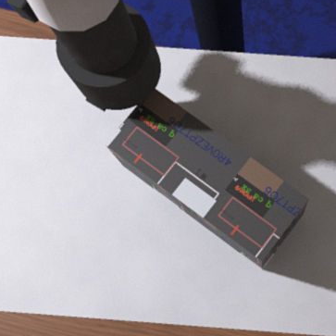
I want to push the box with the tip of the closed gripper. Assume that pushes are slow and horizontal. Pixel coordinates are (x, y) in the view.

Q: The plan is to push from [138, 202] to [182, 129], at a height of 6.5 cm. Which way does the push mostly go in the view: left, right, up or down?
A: up

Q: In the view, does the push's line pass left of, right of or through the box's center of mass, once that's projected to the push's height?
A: Left of it

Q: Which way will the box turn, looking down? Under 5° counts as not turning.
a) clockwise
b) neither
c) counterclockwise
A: a
